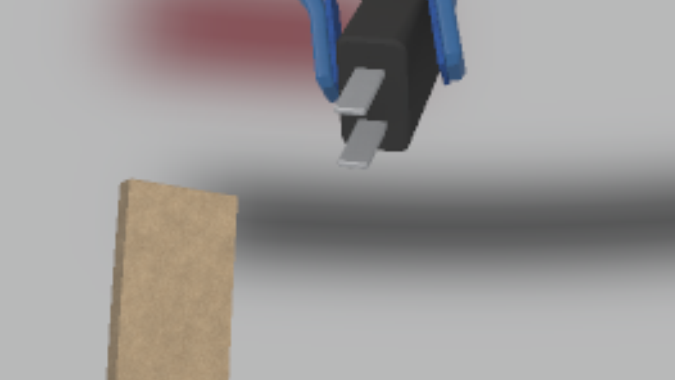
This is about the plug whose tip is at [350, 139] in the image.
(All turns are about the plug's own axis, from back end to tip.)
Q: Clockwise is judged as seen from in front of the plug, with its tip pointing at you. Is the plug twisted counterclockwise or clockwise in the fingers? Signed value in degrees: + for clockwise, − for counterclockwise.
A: 9
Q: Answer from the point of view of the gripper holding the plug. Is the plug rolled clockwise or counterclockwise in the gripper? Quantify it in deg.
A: 9 degrees counterclockwise
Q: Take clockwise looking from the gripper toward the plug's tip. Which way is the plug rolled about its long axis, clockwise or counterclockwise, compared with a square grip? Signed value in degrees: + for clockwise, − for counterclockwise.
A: -9
